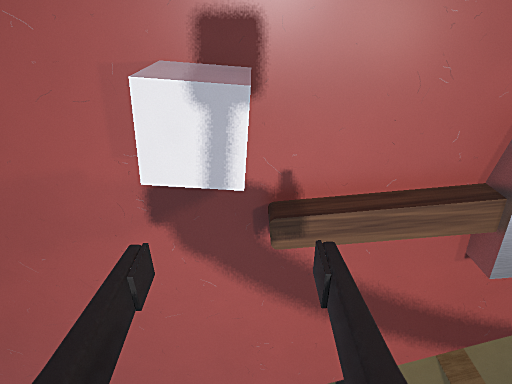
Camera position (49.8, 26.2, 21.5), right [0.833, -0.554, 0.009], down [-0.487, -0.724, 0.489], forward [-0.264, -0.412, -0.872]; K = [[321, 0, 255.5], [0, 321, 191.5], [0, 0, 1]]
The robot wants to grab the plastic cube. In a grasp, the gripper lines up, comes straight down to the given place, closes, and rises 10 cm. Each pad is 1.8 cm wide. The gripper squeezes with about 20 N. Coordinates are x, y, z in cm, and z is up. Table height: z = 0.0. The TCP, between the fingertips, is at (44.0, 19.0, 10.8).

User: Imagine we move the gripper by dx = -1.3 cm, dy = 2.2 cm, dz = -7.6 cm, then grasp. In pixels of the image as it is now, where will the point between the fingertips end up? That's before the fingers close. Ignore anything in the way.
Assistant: (201, 162)

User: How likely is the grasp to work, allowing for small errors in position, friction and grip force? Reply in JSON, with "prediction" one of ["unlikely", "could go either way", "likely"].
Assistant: {"prediction": "likely"}

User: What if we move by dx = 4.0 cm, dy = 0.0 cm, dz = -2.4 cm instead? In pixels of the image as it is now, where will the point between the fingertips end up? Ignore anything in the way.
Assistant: (305, 185)

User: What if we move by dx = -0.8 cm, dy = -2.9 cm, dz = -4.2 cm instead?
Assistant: (254, 246)

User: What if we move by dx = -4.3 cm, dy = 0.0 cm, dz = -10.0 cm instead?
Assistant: (192, 192)

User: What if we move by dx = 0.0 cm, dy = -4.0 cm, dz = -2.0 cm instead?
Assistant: (278, 279)
